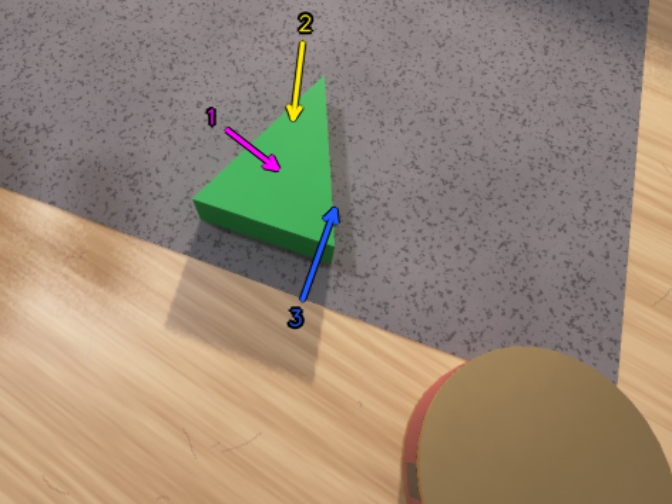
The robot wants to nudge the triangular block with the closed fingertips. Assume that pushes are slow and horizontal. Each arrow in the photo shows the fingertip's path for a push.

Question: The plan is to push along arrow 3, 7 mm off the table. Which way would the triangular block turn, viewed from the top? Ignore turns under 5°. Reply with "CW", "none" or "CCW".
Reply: CCW
